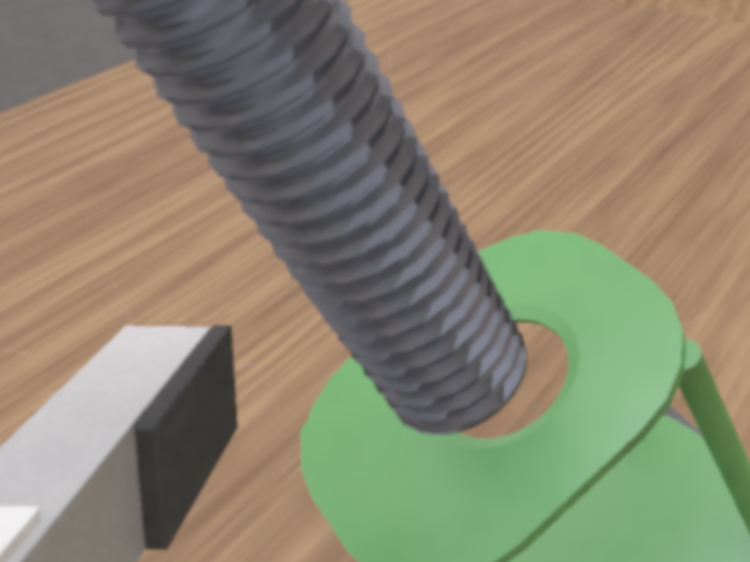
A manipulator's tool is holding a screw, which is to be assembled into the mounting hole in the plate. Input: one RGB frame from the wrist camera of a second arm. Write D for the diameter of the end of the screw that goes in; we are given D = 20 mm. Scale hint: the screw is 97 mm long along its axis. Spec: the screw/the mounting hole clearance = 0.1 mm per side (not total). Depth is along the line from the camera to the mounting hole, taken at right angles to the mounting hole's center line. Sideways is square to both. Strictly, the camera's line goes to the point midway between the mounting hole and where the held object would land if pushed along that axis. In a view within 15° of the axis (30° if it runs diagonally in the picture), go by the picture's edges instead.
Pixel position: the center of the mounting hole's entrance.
[499, 372]
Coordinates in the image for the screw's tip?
[459, 374]
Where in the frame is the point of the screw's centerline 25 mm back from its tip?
[380, 249]
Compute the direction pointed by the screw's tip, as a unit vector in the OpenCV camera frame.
[0.31, 0.67, 0.67]
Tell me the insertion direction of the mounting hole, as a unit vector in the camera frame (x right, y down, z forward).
[0.36, 0.65, 0.67]
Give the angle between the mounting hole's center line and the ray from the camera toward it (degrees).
42°
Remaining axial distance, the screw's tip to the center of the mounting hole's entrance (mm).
10 mm
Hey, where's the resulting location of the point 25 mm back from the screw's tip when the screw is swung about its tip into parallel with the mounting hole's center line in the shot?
[370, 254]
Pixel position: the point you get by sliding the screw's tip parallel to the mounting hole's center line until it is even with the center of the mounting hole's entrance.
[488, 413]
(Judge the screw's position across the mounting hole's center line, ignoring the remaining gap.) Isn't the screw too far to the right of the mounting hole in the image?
No
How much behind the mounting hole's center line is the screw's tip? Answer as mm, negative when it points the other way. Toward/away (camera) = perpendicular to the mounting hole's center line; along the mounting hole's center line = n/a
-5
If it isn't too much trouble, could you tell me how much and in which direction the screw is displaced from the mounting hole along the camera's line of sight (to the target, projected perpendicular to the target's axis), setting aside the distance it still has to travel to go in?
5 mm toward the camera
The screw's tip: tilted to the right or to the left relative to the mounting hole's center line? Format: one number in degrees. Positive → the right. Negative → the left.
-3
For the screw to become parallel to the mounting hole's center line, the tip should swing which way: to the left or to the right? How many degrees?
Right, 3°
